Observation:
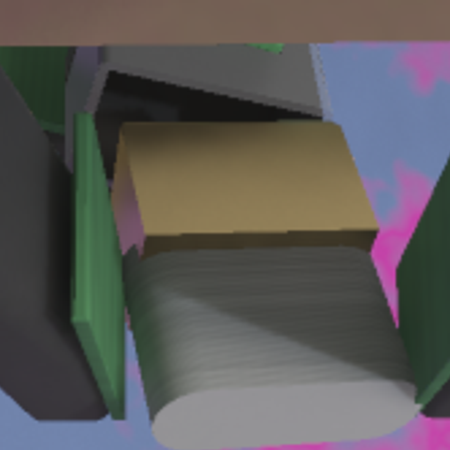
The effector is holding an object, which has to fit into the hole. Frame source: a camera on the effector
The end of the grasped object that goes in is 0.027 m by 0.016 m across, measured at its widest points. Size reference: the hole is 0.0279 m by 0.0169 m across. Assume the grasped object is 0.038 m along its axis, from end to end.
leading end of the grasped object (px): (219, 169)
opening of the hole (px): (197, 145)
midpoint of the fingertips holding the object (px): (262, 343)
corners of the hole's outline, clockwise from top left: (108, 69), (323, 117), (275, 212), (74, 173)
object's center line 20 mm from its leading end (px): (253, 289)
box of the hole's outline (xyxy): [74, 69, 323, 212]
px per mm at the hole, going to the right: 7.9
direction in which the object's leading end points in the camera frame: [-0.19, -0.80, 0.58]
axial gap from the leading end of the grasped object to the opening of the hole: 6.0 mm
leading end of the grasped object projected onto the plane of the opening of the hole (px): (215, 137)
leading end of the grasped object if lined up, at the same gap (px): (201, 177)
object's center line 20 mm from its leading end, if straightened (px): (233, 288)
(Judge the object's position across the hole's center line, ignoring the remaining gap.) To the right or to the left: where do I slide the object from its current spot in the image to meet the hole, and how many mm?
To the left, 2.4 mm
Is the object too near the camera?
Yes
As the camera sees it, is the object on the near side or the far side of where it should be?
the near side
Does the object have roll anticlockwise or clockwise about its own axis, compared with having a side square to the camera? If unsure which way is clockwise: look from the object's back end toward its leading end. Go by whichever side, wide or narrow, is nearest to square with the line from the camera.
clockwise
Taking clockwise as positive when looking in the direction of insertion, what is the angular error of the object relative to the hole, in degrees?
-9.3°
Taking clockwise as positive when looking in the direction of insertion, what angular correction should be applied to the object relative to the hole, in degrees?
9.3°
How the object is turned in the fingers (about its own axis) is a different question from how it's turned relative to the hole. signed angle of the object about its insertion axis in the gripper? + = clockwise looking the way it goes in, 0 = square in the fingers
+9.8°
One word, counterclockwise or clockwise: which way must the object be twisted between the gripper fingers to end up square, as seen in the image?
counterclockwise
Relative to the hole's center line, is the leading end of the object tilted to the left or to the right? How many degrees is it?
6.5° left
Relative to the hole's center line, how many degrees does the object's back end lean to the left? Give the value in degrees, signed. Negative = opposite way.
-6.5
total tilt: 6.8°
